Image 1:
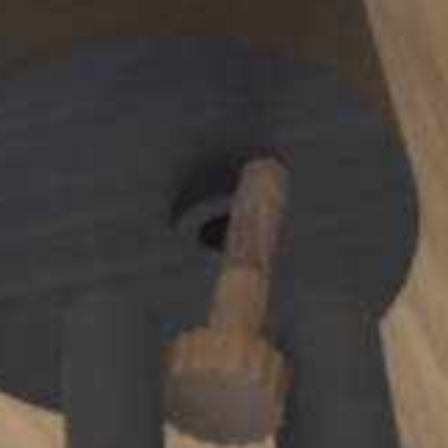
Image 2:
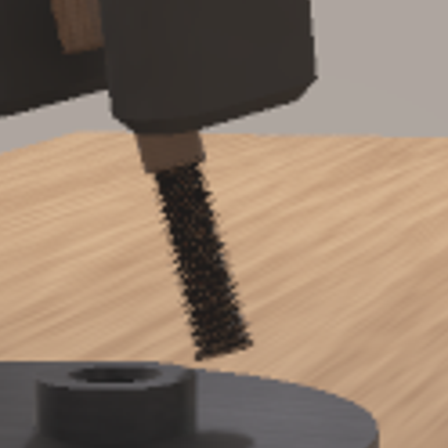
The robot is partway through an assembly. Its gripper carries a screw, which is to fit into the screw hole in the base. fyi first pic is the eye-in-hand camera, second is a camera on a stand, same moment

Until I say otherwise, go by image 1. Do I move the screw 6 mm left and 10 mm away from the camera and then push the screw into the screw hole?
No. Tilt the screw's rear end 15° right and 2° toward the camera, pivoting on its leading end. Then make that move, and guide it straight in.
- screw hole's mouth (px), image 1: [228, 238]
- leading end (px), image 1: [264, 177]
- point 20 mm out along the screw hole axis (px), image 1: [243, 352]
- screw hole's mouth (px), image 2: [115, 374]
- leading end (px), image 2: [224, 353]
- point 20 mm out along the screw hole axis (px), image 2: [110, 151]
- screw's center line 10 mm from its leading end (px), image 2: [197, 247]
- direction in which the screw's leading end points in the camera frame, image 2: [0.25, 0.96, 0.08]
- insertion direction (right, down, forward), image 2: [0.01, 0.98, 0.18]
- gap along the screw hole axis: 1 mm
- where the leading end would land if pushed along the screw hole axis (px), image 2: [225, 362]
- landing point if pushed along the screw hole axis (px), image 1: [264, 173]
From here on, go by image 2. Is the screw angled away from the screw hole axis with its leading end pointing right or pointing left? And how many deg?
14° right
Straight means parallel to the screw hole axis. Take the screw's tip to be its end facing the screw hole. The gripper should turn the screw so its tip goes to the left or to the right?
So the tip goes to the left.
